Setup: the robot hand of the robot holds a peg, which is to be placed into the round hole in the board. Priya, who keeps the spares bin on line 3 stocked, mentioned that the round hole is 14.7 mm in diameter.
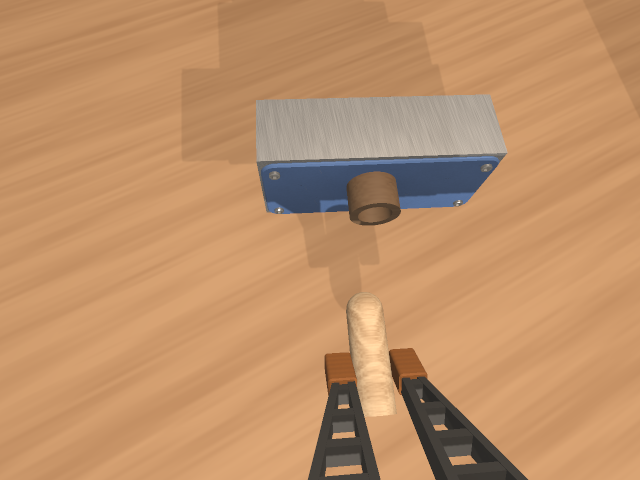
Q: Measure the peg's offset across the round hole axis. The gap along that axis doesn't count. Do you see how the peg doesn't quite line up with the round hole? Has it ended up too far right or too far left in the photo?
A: It's ended up too far left.
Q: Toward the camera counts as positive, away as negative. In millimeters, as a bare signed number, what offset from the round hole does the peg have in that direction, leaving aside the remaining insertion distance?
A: 3.1
